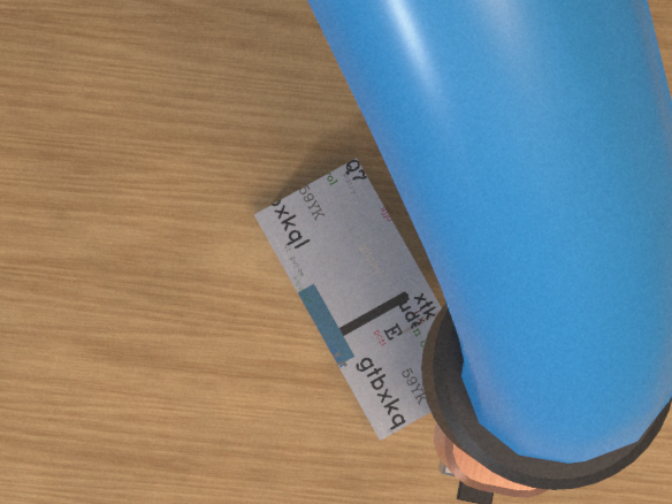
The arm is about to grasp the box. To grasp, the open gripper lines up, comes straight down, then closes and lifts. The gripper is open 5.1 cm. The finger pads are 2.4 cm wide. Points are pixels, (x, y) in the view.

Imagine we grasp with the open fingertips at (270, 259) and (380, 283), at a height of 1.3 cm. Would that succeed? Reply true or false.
false
